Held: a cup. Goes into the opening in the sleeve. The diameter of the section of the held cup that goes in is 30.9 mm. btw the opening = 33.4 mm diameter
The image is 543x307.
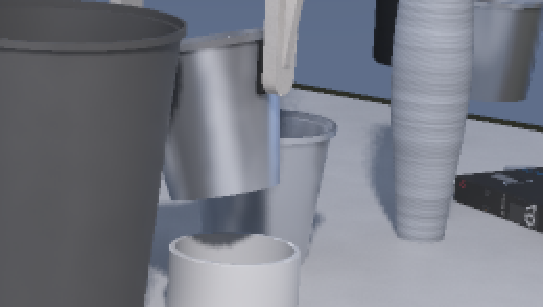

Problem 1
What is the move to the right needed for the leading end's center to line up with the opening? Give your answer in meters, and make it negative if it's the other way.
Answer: 0.003
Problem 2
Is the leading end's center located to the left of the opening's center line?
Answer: Yes
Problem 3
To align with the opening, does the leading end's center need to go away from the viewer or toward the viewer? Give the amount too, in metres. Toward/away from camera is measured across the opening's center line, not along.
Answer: Can't tell exactly from this view: probably between 0.013 m toward and 0.003 m toward. I'd look again from closer, or from another side.
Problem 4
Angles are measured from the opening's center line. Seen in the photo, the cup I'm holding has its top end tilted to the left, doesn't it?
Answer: Yes
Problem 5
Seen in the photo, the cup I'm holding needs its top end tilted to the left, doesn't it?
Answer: No
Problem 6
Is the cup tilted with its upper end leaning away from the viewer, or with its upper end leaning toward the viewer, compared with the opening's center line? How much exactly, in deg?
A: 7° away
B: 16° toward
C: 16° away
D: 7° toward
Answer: A
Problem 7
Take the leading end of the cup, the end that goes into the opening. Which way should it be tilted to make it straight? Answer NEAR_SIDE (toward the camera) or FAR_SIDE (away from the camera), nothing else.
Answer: FAR_SIDE
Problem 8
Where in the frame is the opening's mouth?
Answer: [235, 248]
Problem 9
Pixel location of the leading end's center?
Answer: [225, 190]
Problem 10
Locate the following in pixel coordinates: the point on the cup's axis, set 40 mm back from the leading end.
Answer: [203, 48]
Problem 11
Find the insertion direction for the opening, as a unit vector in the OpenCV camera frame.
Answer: [-0.04, 0.97, 0.24]
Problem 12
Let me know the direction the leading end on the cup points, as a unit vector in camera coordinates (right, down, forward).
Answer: [0.15, 0.98, 0.10]
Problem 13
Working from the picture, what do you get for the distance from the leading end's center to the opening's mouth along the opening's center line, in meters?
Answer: 0.015 m
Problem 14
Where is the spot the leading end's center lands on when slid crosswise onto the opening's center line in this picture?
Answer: [237, 195]
